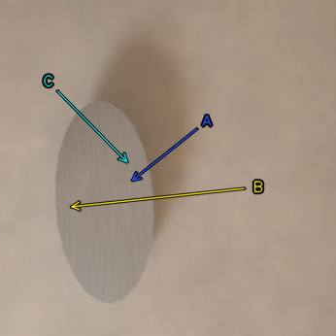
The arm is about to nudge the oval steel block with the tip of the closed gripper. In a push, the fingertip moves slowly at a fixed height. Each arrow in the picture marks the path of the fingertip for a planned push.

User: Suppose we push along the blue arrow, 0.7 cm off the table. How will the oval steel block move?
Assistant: It slides along with almost no turn.
